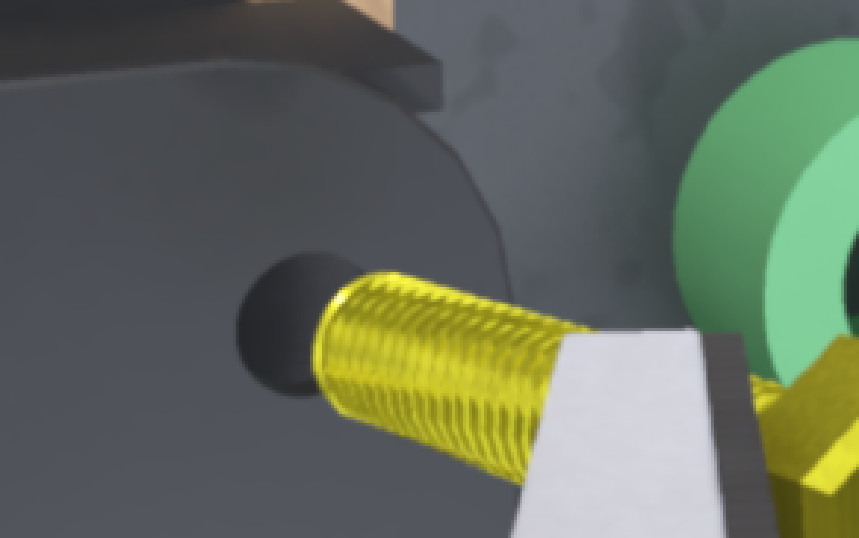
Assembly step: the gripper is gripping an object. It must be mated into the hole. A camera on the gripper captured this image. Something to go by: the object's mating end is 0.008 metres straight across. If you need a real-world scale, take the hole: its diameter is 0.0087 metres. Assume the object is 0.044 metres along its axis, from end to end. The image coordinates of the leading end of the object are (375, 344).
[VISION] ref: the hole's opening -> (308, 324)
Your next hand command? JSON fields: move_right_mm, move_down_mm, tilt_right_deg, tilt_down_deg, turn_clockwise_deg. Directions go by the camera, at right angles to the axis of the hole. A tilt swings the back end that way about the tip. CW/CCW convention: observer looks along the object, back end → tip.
{"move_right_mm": 0.0, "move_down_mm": 3.1, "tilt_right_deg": -13, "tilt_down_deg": 5, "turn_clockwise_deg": 0}
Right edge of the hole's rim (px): (380, 315)
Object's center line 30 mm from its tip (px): (716, 463)
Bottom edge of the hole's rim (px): (309, 396)
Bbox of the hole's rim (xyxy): [236, 252, 379, 397]
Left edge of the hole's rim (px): (235, 334)
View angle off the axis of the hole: 23 deg
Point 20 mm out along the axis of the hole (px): (408, 439)
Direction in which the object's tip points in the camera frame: [-0.59, 0.01, 0.81]
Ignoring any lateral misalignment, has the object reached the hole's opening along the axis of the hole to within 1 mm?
No
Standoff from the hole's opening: 14.0 mm
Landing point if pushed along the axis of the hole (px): (308, 272)
